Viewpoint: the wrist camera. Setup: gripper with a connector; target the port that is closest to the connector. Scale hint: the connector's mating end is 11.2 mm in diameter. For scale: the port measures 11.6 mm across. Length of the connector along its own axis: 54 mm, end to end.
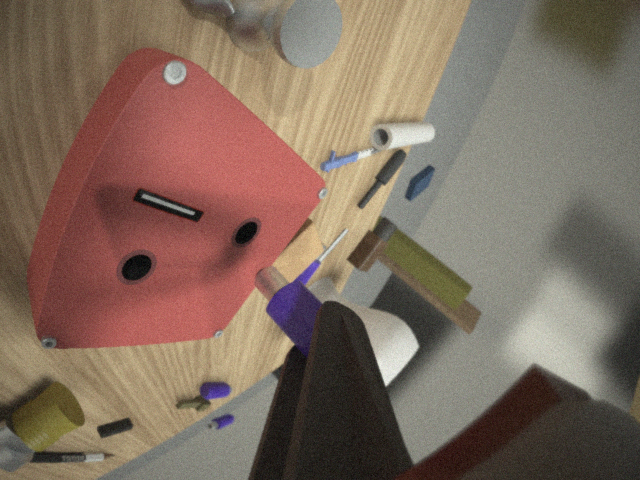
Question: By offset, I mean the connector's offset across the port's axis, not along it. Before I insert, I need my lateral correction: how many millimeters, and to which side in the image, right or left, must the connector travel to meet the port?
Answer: 6.9 mm, right

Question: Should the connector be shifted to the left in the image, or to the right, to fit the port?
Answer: It should be shifted to the right.

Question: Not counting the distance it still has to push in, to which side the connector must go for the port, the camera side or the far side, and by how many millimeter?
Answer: To the camera side, 4.5 mm.

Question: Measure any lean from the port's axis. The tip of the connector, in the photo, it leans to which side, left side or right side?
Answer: right

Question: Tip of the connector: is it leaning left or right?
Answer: Right.
